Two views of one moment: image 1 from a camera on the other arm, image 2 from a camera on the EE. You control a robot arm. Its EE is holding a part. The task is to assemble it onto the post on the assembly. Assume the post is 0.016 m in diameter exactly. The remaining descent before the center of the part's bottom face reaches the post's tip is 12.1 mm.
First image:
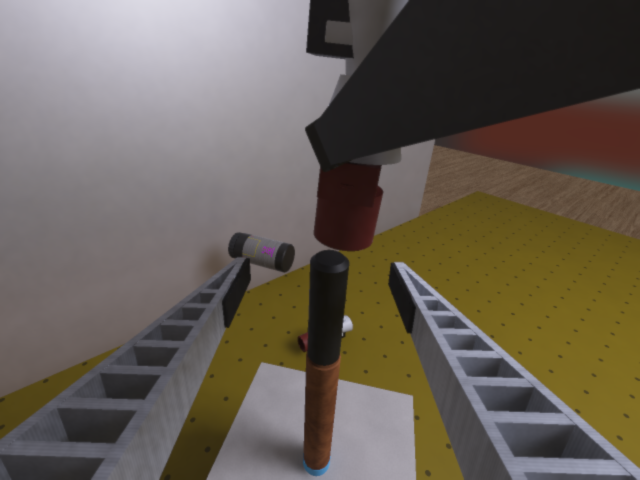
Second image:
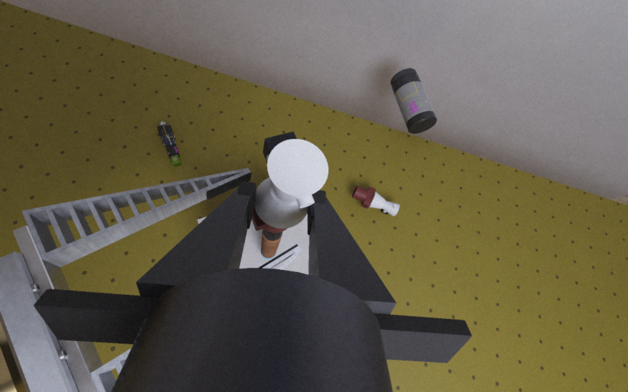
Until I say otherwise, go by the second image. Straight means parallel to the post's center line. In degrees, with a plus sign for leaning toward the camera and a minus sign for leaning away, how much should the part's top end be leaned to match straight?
-2°
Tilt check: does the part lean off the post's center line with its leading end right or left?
left
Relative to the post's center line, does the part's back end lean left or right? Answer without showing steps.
right
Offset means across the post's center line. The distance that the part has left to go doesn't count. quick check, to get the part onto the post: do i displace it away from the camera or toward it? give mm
away from the camera, 5.8 mm
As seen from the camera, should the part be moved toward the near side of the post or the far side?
far
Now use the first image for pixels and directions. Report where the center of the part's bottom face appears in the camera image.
(342, 236)
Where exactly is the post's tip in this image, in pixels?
(330, 257)
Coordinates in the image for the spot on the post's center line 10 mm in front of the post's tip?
(331, 235)
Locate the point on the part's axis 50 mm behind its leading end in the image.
(367, 87)
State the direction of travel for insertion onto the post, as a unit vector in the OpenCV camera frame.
[-0.04, 0.87, 0.49]
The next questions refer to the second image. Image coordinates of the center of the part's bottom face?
(275, 215)
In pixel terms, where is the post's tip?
(276, 212)
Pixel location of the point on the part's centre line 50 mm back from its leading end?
(287, 189)
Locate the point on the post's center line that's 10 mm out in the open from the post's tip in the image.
(277, 207)
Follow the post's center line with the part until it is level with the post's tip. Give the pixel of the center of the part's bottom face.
(274, 220)
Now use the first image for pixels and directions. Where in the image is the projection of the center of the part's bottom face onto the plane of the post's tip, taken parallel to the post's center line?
(340, 263)
